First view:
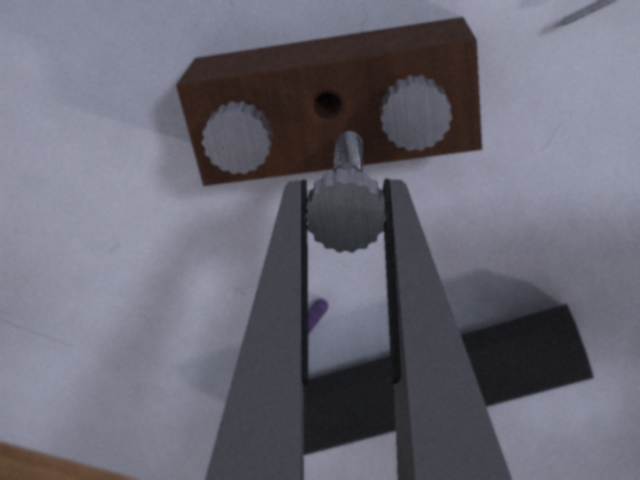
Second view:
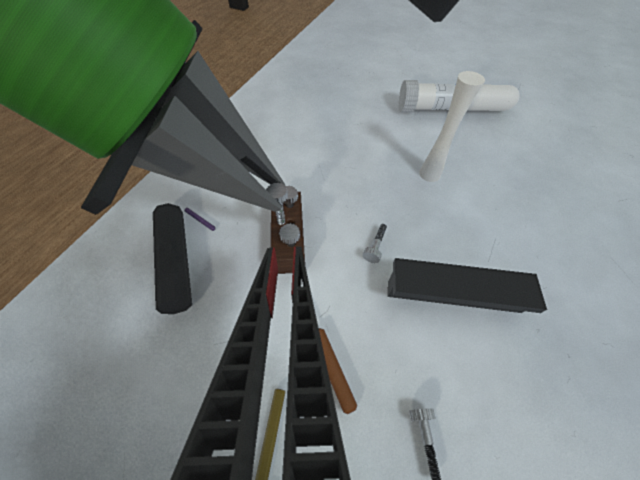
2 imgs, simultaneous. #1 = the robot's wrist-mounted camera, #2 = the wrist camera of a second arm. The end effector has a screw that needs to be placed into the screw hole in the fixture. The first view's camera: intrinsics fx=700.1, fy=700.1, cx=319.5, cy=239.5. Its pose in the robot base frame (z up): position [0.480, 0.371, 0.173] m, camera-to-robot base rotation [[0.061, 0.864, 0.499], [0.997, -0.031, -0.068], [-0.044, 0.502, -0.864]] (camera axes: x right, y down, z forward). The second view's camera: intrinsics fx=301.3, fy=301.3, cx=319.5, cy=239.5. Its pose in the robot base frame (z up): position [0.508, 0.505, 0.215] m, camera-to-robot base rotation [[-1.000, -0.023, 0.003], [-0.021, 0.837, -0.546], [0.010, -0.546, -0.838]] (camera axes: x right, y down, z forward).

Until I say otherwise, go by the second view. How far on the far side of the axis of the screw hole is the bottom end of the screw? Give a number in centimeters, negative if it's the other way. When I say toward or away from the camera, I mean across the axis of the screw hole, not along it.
-0.34

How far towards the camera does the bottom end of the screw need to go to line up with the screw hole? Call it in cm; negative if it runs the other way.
-0.34

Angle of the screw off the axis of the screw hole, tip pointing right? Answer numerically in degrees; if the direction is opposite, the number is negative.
0

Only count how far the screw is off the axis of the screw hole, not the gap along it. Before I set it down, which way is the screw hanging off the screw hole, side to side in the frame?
Left

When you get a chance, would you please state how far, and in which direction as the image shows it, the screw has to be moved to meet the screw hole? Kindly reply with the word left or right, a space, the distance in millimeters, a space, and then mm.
right 6.8 mm

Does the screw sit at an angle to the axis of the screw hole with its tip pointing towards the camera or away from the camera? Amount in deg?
1° towards

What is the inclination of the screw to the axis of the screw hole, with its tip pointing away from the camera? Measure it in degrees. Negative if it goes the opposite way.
-1
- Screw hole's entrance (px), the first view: [327, 107]
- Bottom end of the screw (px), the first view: [348, 143]
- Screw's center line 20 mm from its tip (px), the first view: [347, 182]
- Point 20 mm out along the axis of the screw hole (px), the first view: [323, 141]
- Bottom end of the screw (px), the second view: [281, 221]
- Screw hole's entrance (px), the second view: [290, 222]
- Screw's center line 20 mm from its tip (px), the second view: [278, 204]
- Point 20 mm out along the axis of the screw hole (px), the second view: [288, 206]
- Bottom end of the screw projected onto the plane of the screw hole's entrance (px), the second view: [282, 227]
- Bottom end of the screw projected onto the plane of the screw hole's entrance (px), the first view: [349, 131]
